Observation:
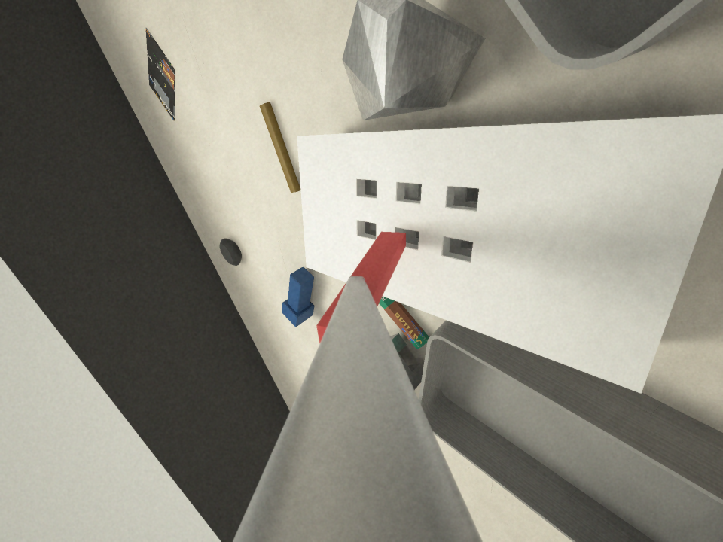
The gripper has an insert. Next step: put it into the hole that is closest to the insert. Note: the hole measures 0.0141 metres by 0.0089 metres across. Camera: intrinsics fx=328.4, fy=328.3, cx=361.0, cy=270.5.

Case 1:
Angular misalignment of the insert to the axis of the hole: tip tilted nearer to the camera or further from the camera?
further
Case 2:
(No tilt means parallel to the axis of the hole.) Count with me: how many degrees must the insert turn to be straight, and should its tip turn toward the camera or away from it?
21 degrees, toward the camera.
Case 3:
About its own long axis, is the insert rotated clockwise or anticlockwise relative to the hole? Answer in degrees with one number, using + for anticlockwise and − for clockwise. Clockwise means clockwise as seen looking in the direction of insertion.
-1
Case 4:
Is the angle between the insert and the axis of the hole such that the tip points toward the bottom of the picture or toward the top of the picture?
up
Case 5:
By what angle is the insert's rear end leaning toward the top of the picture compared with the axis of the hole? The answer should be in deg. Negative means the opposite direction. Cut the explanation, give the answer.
-18
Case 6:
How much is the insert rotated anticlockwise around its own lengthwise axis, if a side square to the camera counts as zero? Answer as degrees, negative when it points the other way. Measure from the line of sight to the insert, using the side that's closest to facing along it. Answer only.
29
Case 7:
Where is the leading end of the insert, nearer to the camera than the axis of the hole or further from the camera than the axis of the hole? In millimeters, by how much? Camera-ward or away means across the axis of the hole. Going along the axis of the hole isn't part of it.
4.1 mm further
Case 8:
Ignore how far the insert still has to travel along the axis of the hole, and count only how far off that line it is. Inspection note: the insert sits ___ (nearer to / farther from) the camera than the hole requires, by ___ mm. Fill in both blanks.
Farther from, 4.1 mm
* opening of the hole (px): (406, 238)
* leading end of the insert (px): (393, 238)
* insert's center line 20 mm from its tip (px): (383, 256)
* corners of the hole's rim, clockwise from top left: (395, 227), (418, 231), (417, 249), (395, 244)
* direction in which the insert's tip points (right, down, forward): [0.30, -0.47, 0.83]
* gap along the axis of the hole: 4.7 mm
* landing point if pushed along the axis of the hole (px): (399, 237)
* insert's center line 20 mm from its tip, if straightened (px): (366, 247)
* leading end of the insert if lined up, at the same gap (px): (400, 240)
